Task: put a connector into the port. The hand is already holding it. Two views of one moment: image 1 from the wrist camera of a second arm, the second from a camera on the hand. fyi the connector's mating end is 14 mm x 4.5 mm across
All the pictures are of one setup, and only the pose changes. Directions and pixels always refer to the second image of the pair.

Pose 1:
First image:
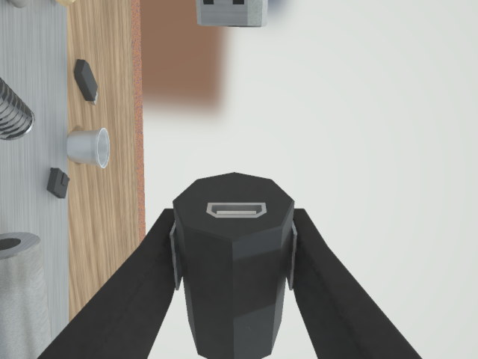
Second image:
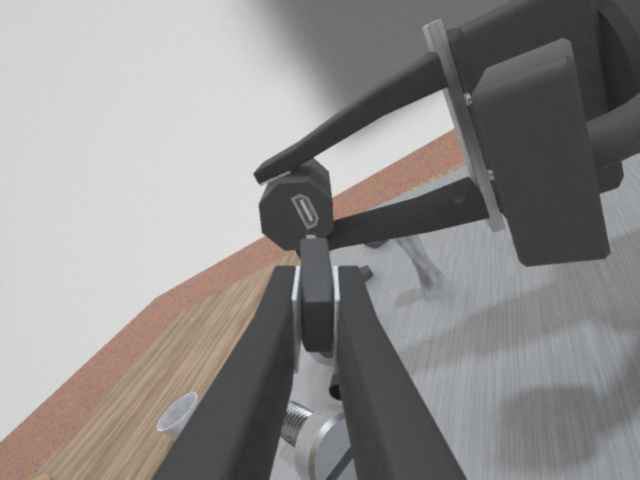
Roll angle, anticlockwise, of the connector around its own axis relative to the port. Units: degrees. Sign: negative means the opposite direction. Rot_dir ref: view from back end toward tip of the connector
-25.3

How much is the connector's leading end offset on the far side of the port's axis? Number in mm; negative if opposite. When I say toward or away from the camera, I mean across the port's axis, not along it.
-0.5

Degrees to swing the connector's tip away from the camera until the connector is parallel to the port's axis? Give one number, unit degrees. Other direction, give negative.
-1.1

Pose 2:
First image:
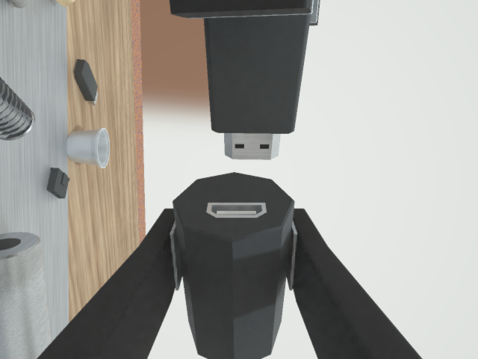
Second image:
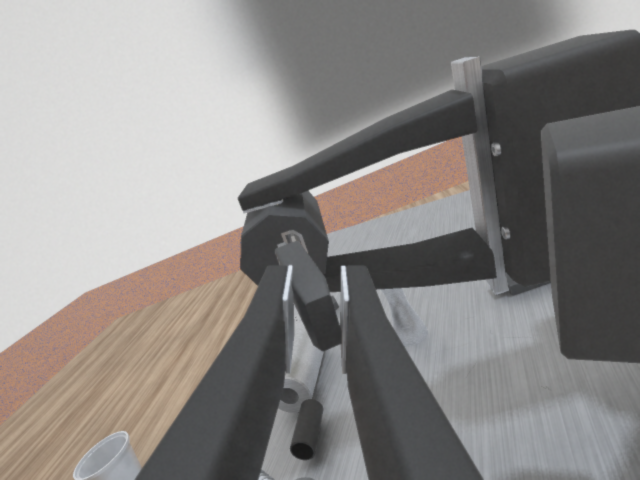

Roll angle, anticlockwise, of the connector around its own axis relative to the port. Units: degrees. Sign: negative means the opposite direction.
-1.4

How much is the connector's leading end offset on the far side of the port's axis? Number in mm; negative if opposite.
-3.3

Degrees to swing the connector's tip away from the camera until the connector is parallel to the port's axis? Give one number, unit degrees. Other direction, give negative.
-3.0

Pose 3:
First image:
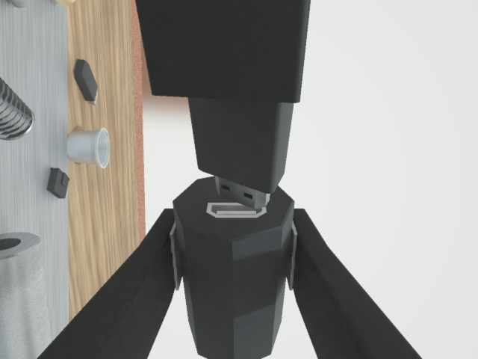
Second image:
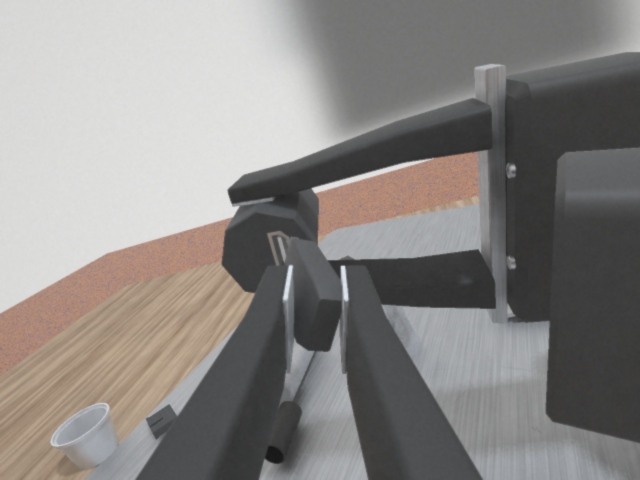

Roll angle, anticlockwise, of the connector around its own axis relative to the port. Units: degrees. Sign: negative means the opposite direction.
-26.5

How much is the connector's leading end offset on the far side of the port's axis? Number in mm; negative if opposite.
-2.8

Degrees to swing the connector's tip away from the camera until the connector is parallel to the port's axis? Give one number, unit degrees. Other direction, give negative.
-5.6

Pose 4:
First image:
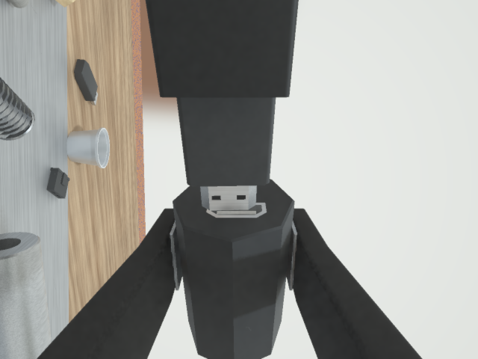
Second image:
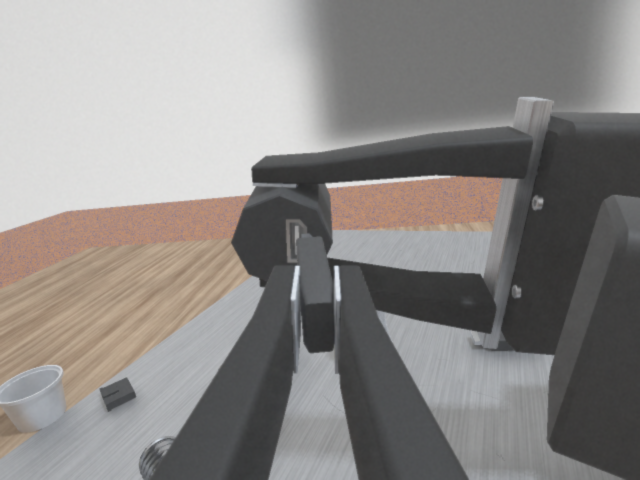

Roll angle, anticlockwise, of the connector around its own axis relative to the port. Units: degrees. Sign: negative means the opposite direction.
2.1

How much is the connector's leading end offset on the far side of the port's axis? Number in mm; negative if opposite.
1.4

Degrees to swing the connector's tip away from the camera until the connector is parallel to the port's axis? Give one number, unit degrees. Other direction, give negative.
-0.8

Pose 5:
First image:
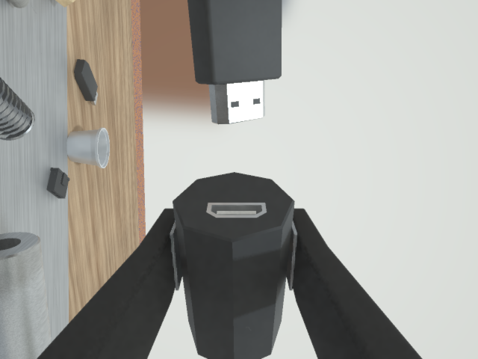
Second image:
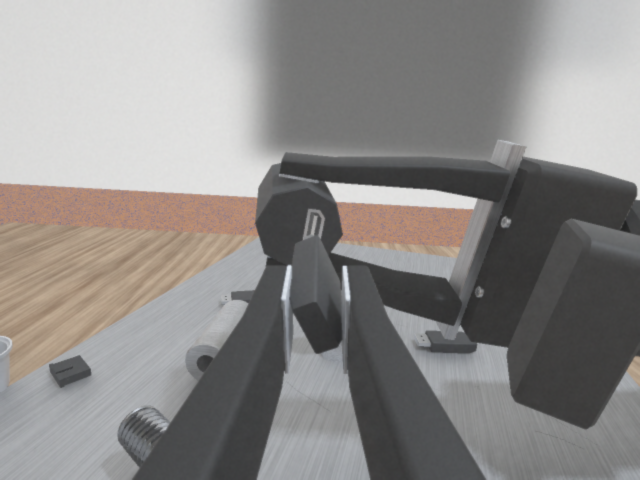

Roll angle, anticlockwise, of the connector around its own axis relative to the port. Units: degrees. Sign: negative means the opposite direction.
34.0

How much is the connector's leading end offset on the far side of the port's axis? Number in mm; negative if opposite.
-1.8
